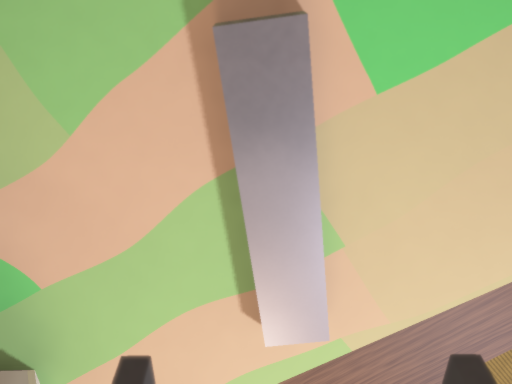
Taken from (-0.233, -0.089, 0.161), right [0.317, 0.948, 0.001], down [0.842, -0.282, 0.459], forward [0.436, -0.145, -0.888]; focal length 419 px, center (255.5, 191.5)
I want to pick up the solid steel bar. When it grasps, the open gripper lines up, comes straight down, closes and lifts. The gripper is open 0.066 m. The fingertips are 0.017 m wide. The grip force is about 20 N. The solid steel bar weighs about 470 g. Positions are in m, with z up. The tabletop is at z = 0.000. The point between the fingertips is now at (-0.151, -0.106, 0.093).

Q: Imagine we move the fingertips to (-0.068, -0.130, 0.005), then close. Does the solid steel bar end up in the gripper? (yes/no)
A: no
